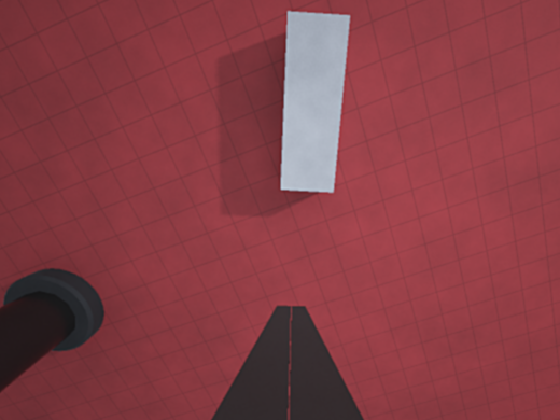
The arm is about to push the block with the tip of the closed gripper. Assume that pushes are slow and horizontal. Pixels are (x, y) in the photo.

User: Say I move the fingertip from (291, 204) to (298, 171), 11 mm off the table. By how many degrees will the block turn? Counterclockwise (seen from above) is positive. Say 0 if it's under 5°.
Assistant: 0

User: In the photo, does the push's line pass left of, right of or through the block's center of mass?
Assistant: Through it

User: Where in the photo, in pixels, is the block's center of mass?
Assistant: (311, 112)

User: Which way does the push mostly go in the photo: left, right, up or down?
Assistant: up
